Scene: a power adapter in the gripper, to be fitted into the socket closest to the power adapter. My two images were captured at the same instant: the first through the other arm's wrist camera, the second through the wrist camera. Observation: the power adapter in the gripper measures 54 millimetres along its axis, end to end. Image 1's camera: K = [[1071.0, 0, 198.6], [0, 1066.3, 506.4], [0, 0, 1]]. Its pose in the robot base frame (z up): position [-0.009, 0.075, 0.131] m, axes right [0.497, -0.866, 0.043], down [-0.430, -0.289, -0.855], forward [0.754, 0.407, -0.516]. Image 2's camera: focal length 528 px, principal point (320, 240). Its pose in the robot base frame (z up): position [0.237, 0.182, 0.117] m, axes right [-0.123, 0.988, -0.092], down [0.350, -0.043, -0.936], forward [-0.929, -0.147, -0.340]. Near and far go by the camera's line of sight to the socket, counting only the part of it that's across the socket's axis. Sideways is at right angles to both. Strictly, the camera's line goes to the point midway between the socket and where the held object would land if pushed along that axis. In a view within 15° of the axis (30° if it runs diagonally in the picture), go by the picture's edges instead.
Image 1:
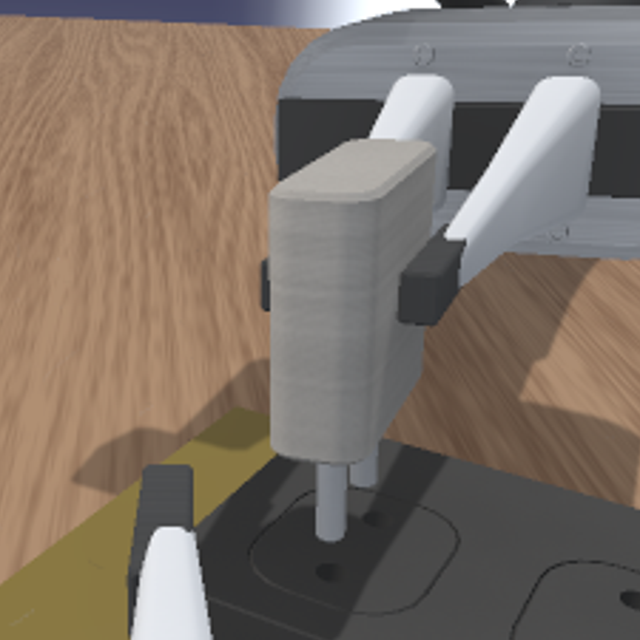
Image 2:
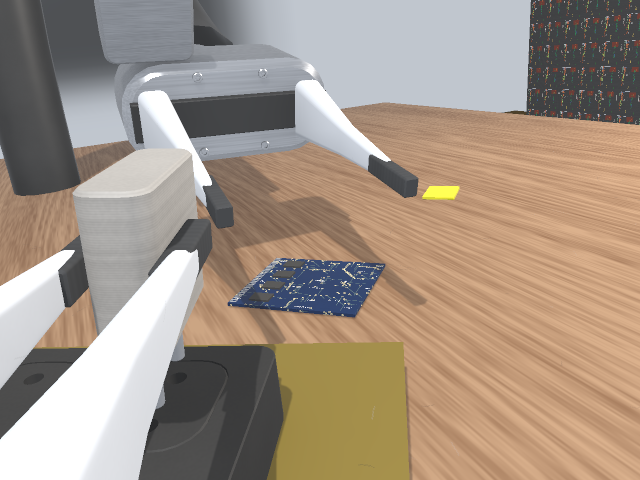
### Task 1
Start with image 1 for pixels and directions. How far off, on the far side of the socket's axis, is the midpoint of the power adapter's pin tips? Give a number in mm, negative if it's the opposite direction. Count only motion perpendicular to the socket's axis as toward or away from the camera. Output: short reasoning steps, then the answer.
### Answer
Image 1: tip at (347, 508), socket at (356, 544)
Image 2: tip at (166, 379), socket at (162, 400)
Let g be the gap along the axis, d the offset away from image 1's camera, and s the offset to the right in image 1
s ≈ -2.2 mm
In image 1 it looks 5.5 mm out along the axis: 0.85 g + 0.53 d = 5.5
In image 2 it looks 4.6 mm out along the axis: 0.84 g - 0.54 d + 0.11 s = 4.6
Solving: g = 6.1 mm, d = 0.6 mm
Final answer: +0.6
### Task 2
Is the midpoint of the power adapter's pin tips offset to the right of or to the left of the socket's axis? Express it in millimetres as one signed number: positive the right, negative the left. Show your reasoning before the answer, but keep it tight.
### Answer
Tip at (347, 508), socket at (356, 544)
Gap along the axis ≈ 6.2 mm
Pushed straight in, it lands at (343, 541)
Its miss has a component of 13.4 px to the left
Scale that way ≈ 6.22 px/mm
Offset = 13.4 / 6.22 = 2.2 mm
Final answer: -2.2
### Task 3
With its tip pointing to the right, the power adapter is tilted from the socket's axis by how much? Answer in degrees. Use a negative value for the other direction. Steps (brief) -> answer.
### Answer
Tip at (347, 508)
50 mm back along its center line: (358, 190)
If it were straight, that would be at (389, 195)
The difference has a component of 31.7 px to the left
At about 7.37 px/mm, that's 31.7 / 7.37 = 4.3 mm
Its back end leans asin(4.3 / 50) = 5° that way, so its tip points to the right
Final answer: +5
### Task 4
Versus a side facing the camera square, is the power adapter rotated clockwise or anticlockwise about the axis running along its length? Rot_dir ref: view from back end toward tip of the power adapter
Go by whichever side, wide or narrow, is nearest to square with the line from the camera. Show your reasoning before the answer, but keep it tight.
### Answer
Across its tip, its midline runs from (334, 506) to (360, 510)
Square to the camera, that would run from (334, 508) to (360, 509)
So it's rolled about 15° clockwise
Final answer: Clockwise
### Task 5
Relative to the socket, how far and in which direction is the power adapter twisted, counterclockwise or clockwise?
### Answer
It's twisted 7° counterclockwise.
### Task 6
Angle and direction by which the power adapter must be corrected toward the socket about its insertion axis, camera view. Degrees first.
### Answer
7° clockwise
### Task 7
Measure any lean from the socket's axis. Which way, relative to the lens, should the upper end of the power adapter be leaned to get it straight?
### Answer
Toward the lens
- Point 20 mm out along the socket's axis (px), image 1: (371, 435)
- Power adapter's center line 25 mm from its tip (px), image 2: (155, 288)
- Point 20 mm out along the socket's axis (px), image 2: (146, 331)
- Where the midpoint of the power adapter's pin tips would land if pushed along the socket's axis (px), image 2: (171, 400)
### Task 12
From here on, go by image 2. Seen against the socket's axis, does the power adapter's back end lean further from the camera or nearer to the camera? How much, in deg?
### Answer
Nearer, 3°
